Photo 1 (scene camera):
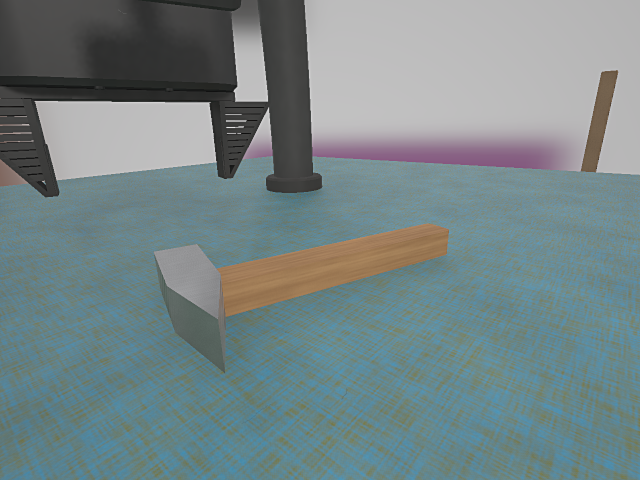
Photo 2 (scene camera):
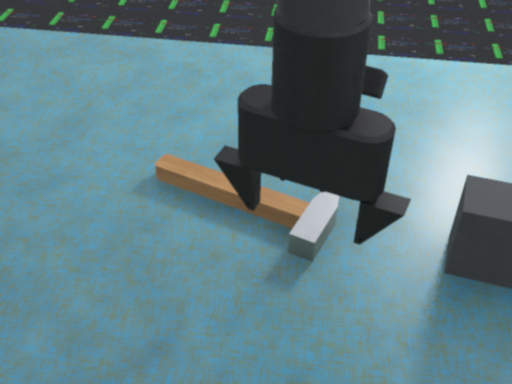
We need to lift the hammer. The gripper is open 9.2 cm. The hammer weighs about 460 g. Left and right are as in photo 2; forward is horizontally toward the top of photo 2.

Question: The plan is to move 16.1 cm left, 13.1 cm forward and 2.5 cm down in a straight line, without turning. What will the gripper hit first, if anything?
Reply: Nothing
